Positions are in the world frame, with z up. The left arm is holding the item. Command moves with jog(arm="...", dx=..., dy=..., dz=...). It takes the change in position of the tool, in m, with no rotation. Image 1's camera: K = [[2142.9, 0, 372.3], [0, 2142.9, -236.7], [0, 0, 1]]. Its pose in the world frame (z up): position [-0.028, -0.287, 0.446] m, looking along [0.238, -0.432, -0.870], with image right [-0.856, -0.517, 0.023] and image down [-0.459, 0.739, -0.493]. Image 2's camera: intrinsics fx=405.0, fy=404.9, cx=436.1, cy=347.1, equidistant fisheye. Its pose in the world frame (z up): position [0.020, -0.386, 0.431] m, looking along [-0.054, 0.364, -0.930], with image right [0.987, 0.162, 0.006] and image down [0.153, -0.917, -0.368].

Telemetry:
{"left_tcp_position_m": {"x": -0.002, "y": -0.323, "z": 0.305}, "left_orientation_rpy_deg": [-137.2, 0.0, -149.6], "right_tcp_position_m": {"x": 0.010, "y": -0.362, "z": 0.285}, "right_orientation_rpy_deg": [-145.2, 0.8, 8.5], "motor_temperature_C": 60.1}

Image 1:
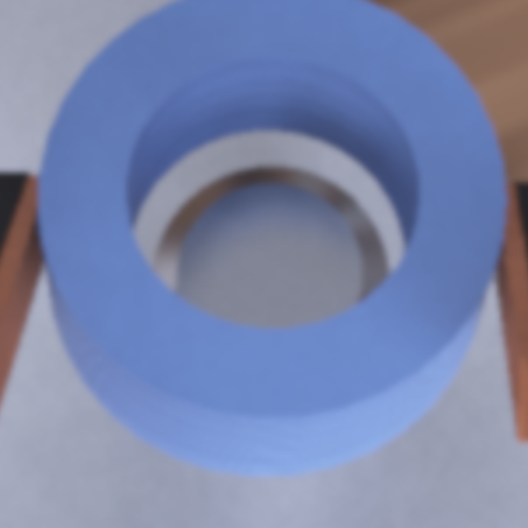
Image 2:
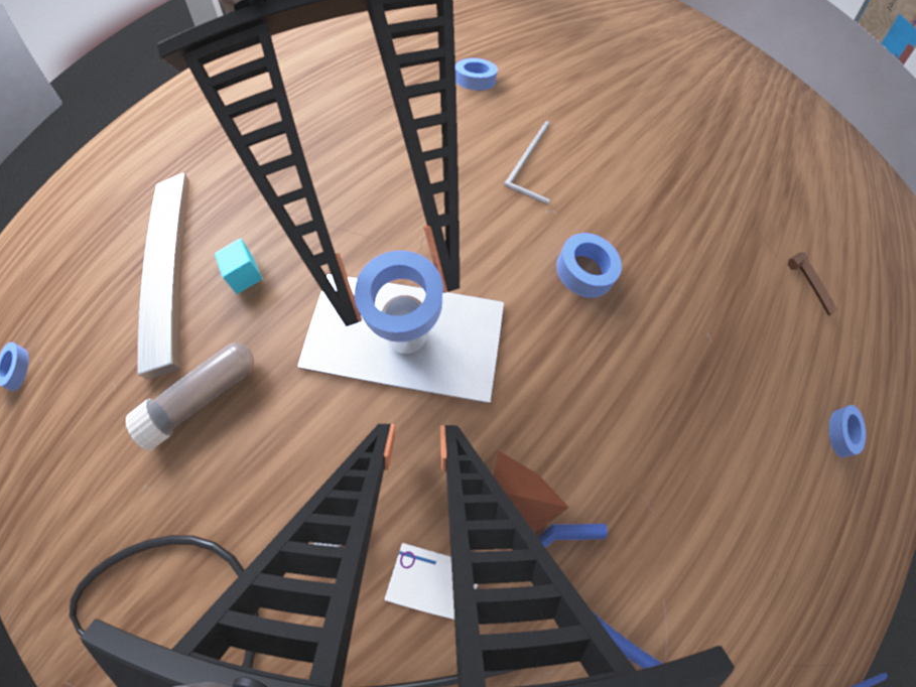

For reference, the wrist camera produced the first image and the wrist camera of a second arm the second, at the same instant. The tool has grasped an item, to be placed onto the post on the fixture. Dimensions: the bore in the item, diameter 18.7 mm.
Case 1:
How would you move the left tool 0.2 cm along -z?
jog(arm="left", dx=0.000, dy=0.000, dz=-0.002)

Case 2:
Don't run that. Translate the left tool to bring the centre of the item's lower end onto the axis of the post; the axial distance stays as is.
jog(arm="left", dx=0.000, dy=-0.001, dz=0.000)
